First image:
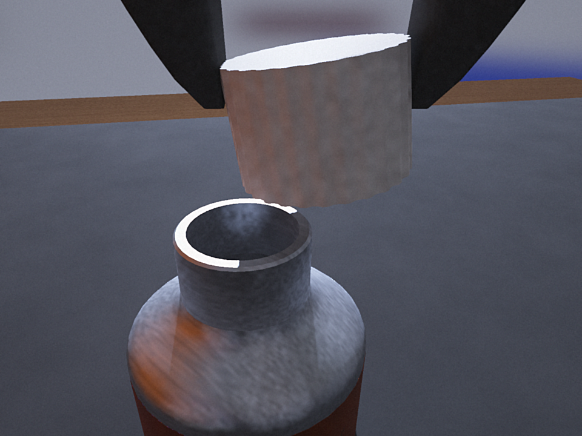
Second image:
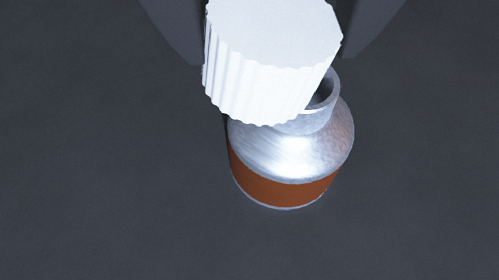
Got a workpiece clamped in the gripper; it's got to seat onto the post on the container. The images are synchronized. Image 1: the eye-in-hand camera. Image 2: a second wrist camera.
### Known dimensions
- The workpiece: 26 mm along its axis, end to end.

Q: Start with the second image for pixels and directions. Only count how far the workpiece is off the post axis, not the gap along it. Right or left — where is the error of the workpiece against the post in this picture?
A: Left
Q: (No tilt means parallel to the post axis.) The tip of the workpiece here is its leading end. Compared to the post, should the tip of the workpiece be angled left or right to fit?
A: Right.
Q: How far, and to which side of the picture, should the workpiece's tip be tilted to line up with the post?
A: 9° to the right
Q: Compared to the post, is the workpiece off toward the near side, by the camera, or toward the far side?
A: Toward the near side, 13.0 mm.
